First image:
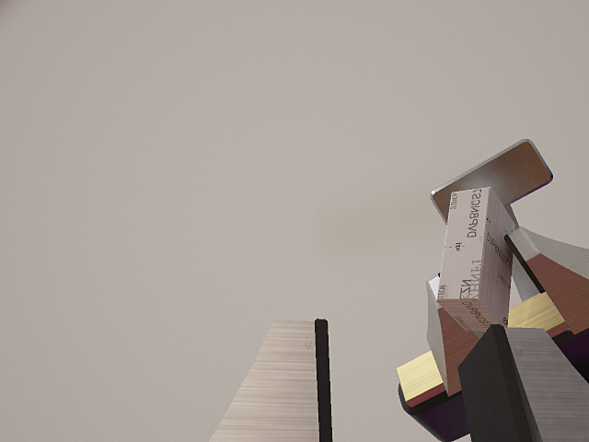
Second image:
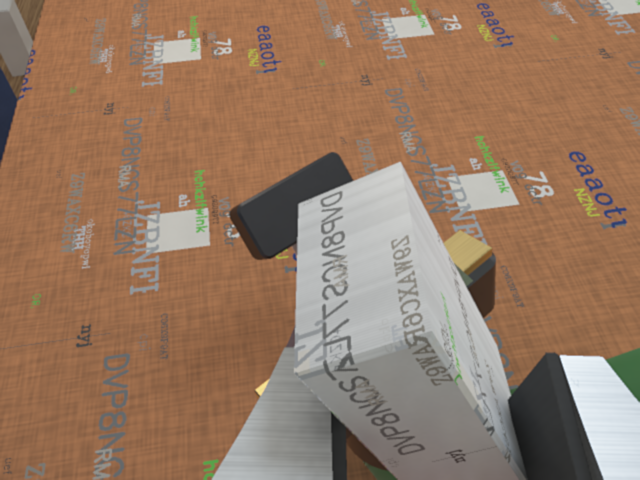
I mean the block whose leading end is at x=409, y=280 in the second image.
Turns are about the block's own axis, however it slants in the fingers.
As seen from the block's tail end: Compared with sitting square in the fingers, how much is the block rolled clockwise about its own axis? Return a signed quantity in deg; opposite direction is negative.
-31
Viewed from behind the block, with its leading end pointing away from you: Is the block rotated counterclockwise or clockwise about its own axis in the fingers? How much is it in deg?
Counterclockwise, 31°
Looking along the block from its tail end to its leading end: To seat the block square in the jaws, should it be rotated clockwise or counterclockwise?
Clockwise
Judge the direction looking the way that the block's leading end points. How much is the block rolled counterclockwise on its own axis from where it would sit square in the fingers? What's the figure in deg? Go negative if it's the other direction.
31
